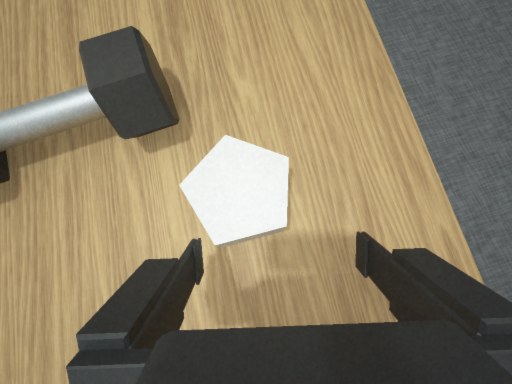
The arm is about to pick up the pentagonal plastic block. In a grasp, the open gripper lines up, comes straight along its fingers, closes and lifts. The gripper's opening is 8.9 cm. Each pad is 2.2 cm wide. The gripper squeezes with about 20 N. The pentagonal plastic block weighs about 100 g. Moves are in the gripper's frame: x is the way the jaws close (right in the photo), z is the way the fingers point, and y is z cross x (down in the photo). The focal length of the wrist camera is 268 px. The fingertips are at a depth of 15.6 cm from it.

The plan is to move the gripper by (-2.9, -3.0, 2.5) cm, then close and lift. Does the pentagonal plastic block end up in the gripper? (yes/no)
no

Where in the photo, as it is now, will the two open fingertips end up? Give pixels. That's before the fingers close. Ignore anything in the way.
(163, 198) and (298, 192)

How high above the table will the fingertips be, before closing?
3.0 cm
